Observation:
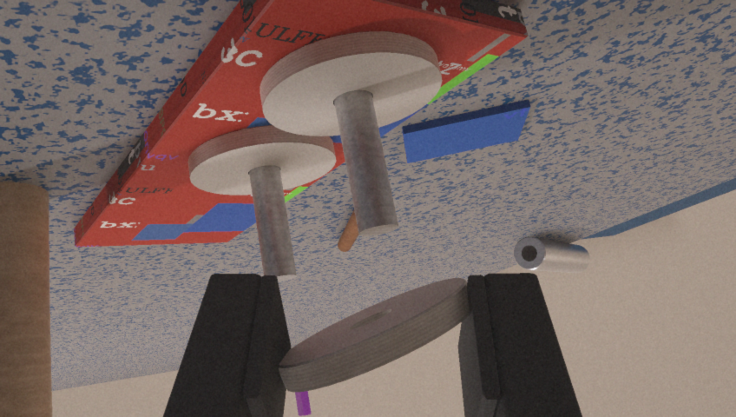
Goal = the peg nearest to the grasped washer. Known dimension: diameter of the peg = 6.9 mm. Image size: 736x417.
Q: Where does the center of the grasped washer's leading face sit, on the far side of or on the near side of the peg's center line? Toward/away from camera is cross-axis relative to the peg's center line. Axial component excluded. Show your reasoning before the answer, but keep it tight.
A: Leading end at [370, 319], peg at [378, 230]
Gap along the axis ≈ 14.5 mm
Pushed straight on, it lands at [354, 230]
Its miss has a component of 4.6 px to the near side
Scale that way ≈ 1.32 px/mm
Offset = 4.6 / 1.32 = 3.5 mm
=> near side
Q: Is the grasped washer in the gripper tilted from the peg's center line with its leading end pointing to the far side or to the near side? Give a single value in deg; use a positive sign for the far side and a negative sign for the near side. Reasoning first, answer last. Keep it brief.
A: If it were straight, the grasped washer would be seen about 85° from end-on
It's seen about 98° from end-on
Its tail end leans 98 - 85 = 13° to the far side, so its leading end points to the near side
=> -13
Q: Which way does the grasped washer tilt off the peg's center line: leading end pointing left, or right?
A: left
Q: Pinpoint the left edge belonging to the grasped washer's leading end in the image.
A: [276, 360]
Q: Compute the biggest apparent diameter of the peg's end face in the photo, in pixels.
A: 41 px
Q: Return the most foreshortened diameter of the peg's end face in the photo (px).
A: 9 px
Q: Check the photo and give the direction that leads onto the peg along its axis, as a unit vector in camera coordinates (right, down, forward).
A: [-0.18, -0.95, 0.26]
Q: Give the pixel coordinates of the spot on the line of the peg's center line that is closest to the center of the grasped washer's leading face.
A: [395, 316]
